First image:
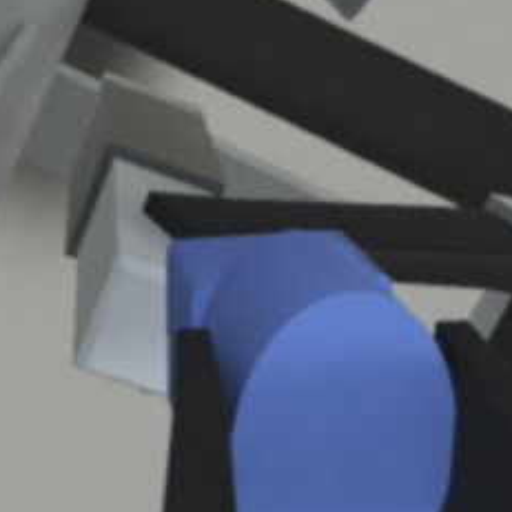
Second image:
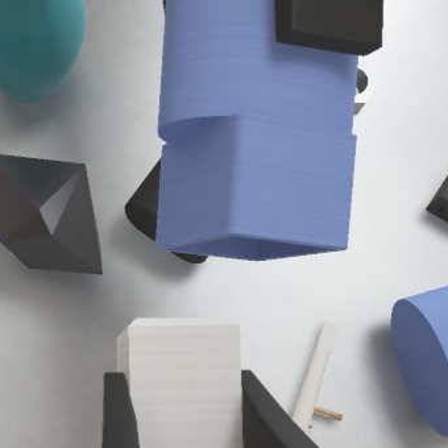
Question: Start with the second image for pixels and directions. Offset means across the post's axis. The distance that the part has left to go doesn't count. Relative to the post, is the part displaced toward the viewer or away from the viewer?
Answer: Toward the viewer
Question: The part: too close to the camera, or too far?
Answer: Too close
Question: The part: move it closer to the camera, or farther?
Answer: Farther
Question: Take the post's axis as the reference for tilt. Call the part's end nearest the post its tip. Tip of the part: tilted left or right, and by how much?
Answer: Left by 5°
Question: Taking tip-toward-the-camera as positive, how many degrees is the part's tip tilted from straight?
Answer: -4 degrees
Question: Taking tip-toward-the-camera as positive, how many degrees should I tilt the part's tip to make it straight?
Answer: 4 degrees
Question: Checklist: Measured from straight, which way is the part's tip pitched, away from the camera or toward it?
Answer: The tip is pitched 4° away from the camera.
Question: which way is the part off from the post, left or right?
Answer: right
